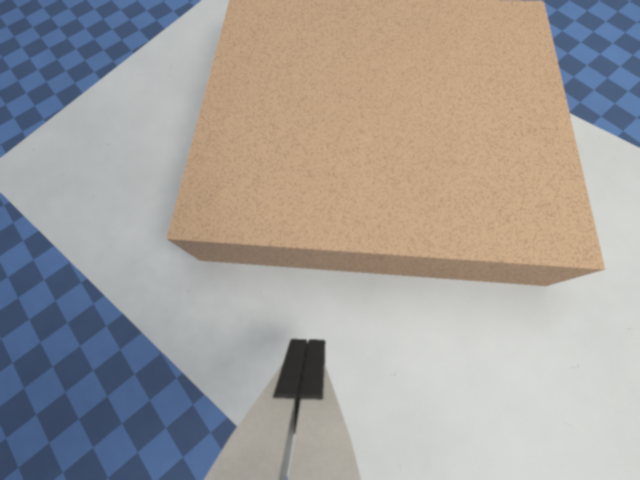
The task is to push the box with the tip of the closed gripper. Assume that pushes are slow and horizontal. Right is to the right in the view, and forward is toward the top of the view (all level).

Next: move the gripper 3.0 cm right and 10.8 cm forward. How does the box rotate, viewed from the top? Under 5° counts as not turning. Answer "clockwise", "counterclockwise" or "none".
none

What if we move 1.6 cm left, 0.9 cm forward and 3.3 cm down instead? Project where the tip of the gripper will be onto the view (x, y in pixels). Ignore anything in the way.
(283, 334)

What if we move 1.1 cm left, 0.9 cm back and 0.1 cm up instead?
(283, 374)

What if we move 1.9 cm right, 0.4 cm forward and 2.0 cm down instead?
(347, 343)
